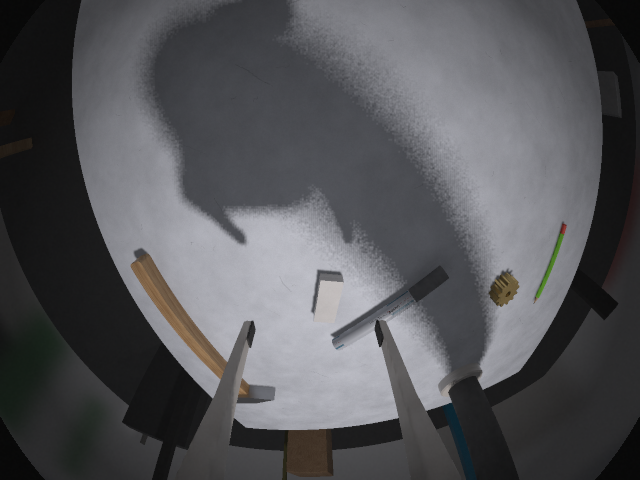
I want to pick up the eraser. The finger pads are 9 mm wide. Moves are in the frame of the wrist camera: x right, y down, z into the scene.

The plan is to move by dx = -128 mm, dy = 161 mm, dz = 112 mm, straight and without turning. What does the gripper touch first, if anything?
Nothing

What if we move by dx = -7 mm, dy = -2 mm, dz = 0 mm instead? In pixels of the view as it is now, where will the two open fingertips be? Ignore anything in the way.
(244, 321) and (364, 322)

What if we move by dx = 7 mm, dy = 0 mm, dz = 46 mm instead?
(278, 305) and (370, 304)

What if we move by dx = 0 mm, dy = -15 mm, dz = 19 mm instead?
(260, 296) and (370, 295)

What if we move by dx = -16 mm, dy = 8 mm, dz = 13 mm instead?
(239, 327) and (348, 329)
